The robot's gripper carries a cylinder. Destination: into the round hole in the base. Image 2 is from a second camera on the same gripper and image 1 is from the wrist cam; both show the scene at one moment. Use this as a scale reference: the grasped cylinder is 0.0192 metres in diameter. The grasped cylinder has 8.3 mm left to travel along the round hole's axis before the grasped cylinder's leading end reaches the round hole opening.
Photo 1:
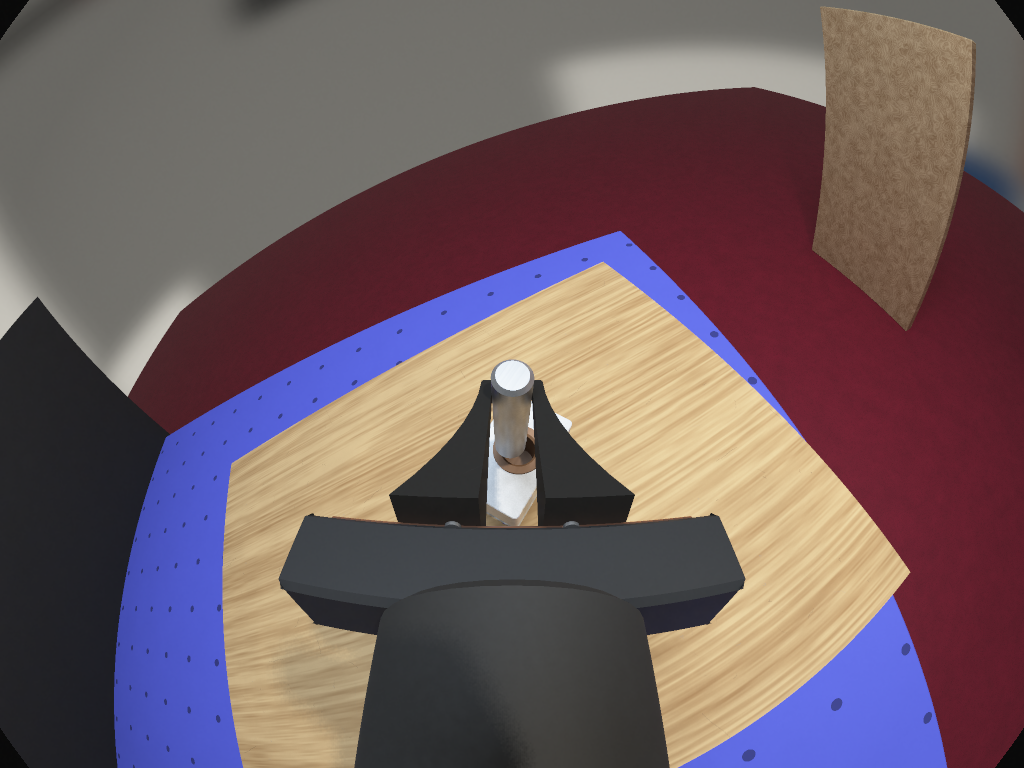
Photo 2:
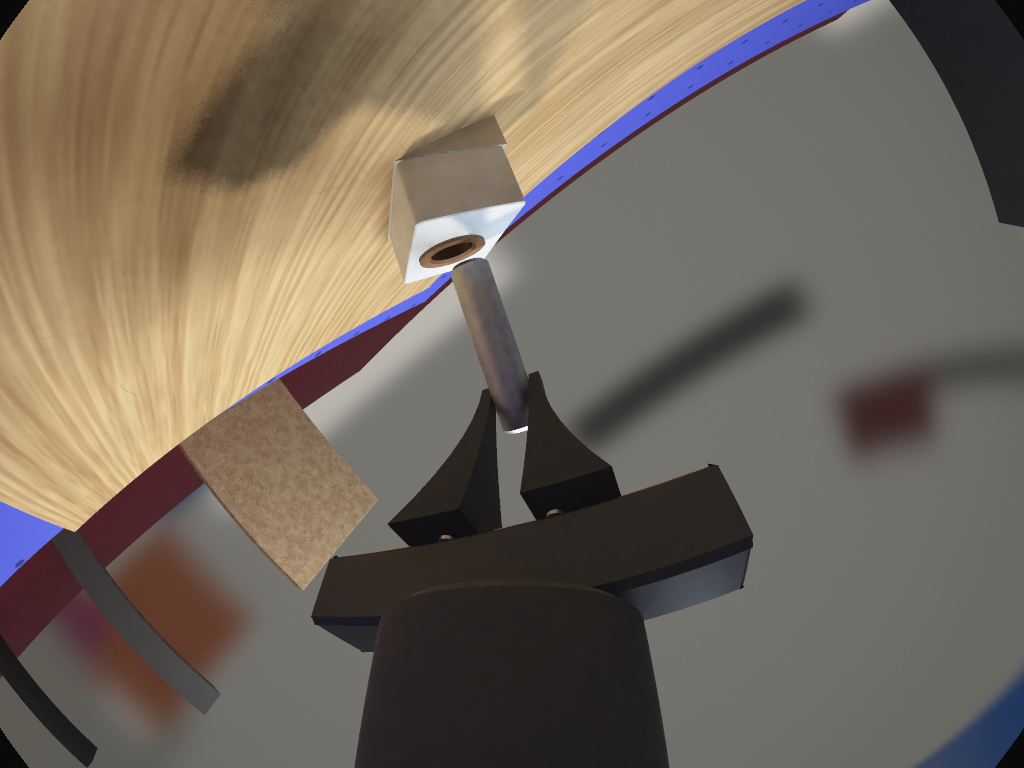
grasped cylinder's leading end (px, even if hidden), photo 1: (510, 444)
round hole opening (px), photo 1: (518, 448)
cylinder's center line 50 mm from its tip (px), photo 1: (511, 409)
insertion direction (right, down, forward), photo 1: [0.00, 0.51, 0.86]
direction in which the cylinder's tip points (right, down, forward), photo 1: [-0.02, 0.50, 0.86]
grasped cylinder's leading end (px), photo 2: (468, 264)
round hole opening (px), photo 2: (452, 253)
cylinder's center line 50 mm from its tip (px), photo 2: (501, 362)
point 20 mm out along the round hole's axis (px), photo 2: (465, 290)
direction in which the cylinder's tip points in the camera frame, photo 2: [-0.32, -0.95, -0.06]
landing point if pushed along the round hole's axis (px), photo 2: (462, 249)
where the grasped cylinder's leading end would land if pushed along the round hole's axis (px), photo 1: (510, 449)

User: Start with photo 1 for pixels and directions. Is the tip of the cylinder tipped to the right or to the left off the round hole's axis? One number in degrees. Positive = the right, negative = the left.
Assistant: -0.9

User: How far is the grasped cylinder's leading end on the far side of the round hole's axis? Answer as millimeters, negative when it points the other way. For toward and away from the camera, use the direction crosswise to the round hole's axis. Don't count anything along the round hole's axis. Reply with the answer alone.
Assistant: -0.7

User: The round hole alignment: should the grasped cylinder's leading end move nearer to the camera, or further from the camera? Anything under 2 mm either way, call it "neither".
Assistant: neither

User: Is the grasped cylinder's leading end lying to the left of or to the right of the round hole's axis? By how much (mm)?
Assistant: left, 5.5 mm

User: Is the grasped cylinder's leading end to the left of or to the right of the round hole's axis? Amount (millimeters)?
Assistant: left, 5.5 mm
